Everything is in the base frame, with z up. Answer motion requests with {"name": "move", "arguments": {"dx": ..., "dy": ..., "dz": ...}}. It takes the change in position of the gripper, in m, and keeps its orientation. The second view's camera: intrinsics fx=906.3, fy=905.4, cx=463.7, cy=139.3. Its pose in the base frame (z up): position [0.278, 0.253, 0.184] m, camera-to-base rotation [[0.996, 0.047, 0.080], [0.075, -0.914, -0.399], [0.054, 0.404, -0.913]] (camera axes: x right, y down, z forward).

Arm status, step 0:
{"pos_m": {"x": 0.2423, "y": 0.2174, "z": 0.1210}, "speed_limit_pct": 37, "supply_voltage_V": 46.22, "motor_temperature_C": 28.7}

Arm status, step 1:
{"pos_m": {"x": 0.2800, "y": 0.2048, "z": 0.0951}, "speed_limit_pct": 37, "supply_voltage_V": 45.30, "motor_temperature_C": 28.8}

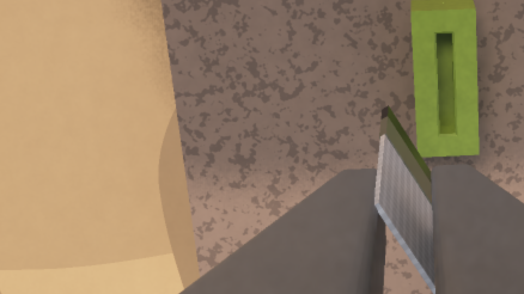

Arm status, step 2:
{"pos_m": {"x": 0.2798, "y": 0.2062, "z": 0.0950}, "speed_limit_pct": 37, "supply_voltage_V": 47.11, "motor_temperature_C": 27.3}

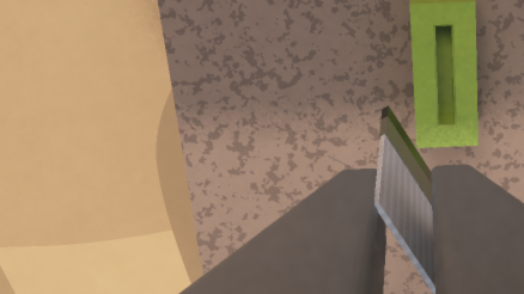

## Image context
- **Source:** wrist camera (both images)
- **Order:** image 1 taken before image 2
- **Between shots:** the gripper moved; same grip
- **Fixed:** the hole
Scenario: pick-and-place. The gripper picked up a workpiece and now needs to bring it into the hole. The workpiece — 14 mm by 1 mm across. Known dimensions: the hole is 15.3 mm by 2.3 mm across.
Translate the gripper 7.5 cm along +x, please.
{"name": "move", "arguments": {"dx": 0.0750, "dy": 0.0000, "dz": 0.0000}}

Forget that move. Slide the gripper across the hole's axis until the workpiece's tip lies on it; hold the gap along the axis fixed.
{"name": "move", "arguments": {"dx": 0.0045, "dy": 0.0043, "dz": 0.0000}}

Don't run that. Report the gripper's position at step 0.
{"x": 0.2423, "y": 0.2174, "z": 0.1210}

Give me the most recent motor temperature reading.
27.3 C

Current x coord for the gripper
0.2798 m
